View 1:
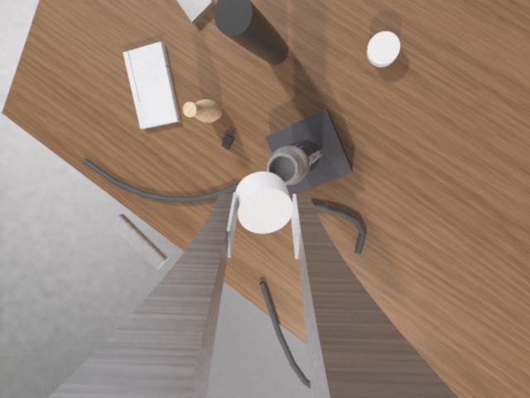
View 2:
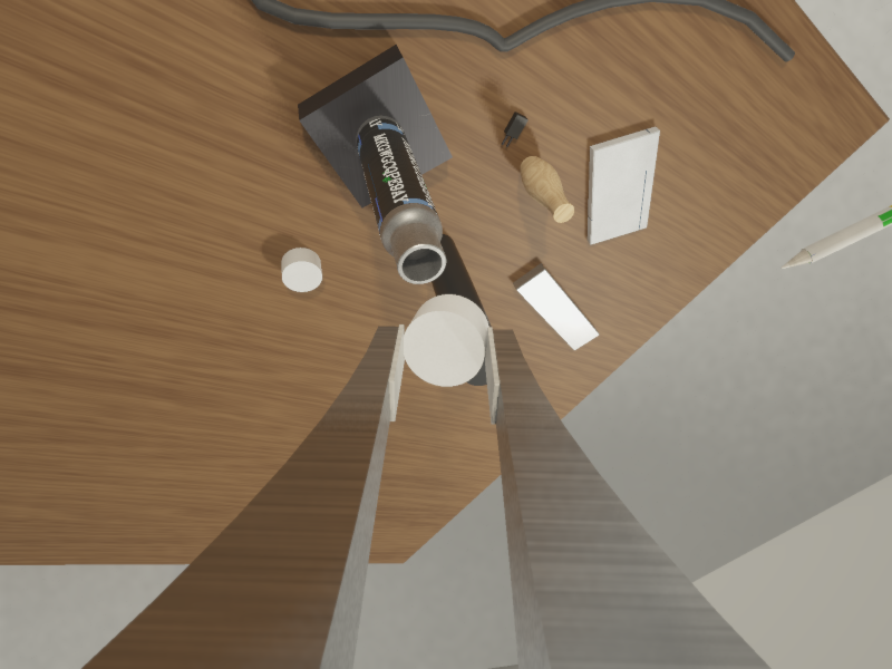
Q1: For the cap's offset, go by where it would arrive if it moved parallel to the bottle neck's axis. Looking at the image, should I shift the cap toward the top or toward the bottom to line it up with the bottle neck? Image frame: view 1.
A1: Shift it toward the top of the image.
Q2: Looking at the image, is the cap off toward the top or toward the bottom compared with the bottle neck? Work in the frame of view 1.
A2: It's off toward the bottom of the image.
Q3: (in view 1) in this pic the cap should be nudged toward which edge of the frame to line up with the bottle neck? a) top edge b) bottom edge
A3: a
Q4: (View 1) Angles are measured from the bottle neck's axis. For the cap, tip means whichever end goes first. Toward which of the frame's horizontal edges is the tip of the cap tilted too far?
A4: Toward the top edge
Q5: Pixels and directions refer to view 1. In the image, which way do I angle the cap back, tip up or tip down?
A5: Tip down
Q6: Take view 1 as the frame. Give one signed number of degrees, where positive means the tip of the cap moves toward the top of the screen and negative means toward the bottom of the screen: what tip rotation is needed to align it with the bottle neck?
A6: -22
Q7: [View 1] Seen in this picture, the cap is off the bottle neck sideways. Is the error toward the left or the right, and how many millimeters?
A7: Toward the left, 1 mm
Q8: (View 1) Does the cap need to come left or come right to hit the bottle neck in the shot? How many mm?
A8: Right, 1 mm
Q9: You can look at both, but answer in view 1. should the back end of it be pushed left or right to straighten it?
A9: left
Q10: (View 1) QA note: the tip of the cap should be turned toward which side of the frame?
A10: Right
